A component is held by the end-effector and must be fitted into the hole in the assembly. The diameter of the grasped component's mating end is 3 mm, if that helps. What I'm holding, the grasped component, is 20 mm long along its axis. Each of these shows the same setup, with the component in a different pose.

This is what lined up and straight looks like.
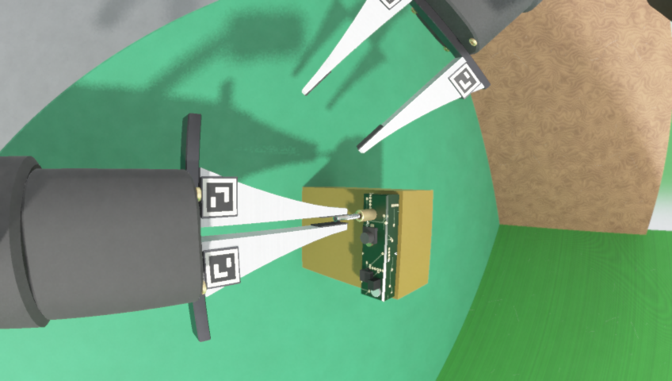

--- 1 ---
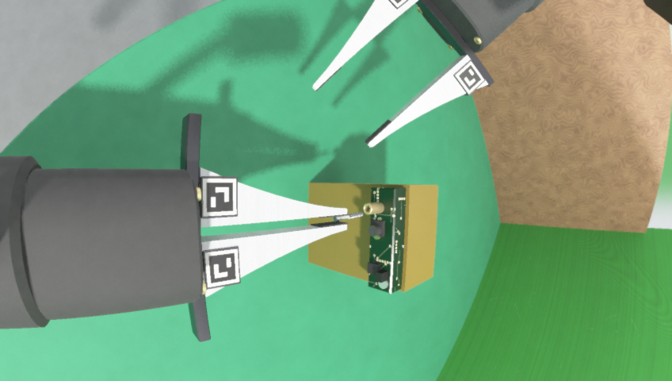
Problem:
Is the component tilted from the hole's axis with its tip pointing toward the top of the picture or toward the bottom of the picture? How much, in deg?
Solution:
up, 2°
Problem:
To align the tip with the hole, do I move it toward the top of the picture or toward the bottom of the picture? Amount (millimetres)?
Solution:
up, 3.0 mm
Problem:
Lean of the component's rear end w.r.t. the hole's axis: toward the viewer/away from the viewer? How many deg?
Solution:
away, 10°
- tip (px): x=361, y=214
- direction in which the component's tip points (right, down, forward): [0.82, -0.08, 0.56]

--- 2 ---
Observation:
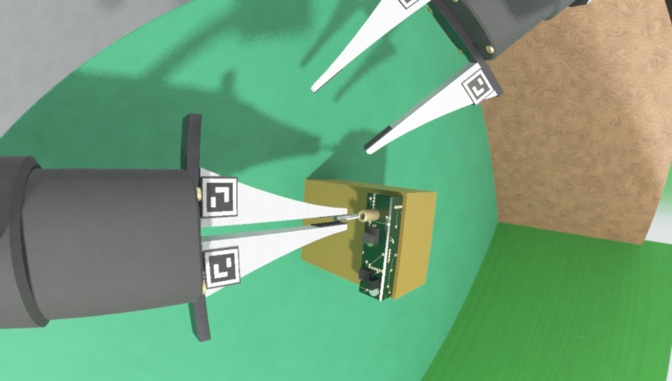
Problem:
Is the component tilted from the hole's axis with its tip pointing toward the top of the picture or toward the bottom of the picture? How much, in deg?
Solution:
0°
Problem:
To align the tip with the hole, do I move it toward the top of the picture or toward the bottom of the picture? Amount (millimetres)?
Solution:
down, 0.4 mm
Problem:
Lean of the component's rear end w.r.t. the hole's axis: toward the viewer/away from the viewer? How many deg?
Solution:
0°
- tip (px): x=358, y=215
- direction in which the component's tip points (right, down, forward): [0.72, -0.01, 0.70]

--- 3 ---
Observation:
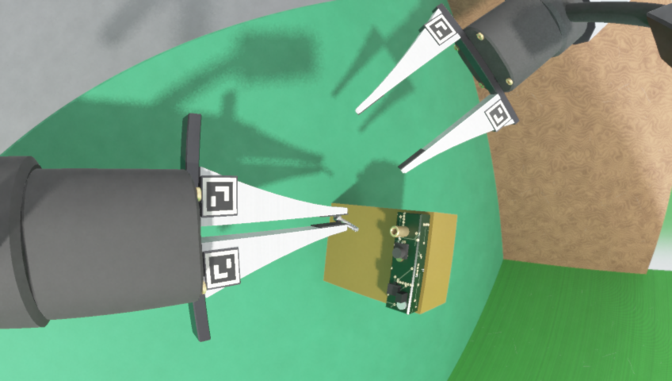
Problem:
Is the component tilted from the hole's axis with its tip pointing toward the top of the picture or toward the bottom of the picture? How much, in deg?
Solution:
down, 20°
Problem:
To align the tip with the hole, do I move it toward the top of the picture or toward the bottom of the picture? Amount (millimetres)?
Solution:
down, 0.8 mm
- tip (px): x=356, y=229
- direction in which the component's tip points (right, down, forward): [0.66, 0.45, 0.61]

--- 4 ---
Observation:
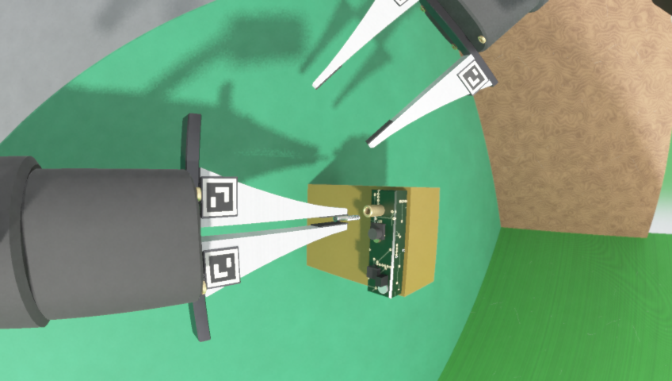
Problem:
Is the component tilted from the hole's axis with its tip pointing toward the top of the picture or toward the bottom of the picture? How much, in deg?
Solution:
down, 2°
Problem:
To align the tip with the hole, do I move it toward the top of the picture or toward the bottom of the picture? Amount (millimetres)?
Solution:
up, 3.4 mm
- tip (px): x=358, y=217
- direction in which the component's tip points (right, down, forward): [0.72, 0.04, 0.70]

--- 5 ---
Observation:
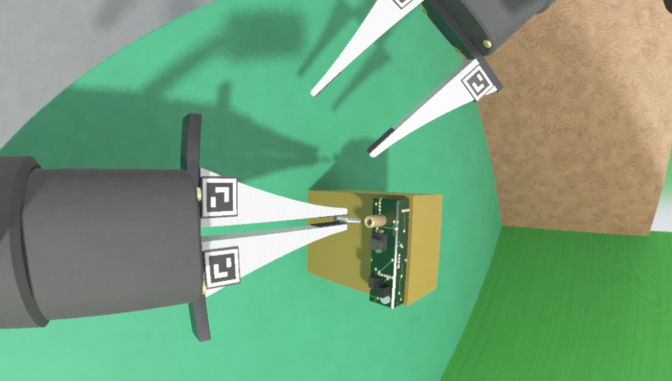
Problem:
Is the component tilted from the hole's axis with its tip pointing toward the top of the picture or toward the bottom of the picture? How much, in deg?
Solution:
down, 9°
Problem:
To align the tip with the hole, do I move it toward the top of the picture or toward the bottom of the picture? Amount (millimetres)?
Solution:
down, 1.6 mm
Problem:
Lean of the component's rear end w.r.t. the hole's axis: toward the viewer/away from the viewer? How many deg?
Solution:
away, 2°
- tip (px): x=359, y=220
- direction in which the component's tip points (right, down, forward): [0.75, 0.14, 0.65]

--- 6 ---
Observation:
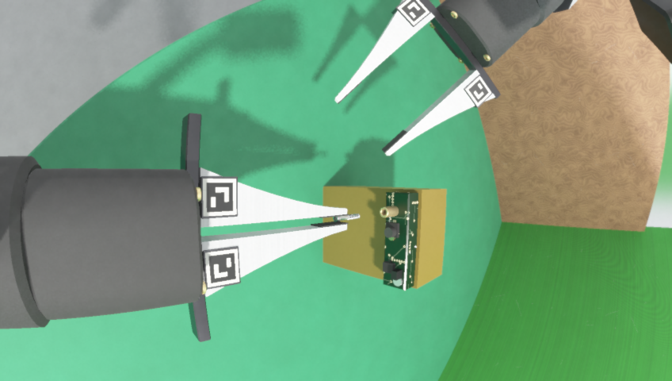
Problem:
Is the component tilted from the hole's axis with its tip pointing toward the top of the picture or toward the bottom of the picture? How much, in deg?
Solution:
0°
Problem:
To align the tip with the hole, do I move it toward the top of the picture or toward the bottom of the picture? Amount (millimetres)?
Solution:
up, 0.2 mm
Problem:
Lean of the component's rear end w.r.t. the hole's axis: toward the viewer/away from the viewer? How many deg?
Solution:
0°
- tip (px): x=358, y=215
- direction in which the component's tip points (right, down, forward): [0.72, -0.01, 0.70]

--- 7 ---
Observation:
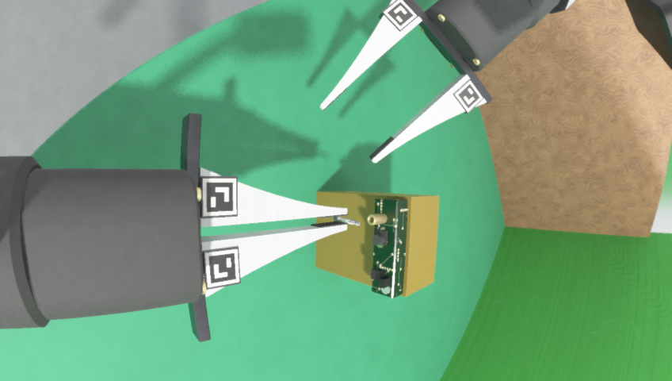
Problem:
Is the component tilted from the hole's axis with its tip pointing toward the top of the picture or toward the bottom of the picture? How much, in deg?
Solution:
down, 15°
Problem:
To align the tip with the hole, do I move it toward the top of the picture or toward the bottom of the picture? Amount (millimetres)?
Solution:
up, 1.5 mm
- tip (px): x=358, y=223
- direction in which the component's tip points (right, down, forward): [0.71, 0.25, 0.66]
